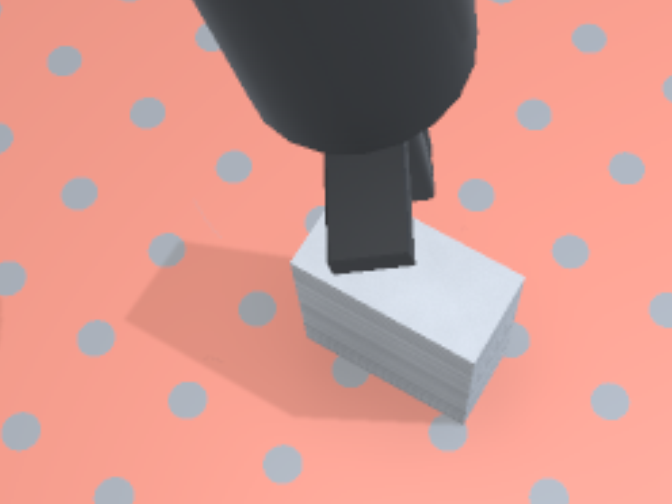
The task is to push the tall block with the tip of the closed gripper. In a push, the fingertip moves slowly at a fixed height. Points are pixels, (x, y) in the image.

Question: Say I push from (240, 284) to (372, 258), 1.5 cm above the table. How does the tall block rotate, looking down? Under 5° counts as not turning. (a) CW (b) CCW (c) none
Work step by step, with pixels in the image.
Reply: In the image, it goes mostly right.
The center of mass is at (407, 309). Projected to the push's height, it's at (407, 330).
The push's line passes above the center of mass.
Pushing right, above the center of mass, turns it clockwise.
Answer: a
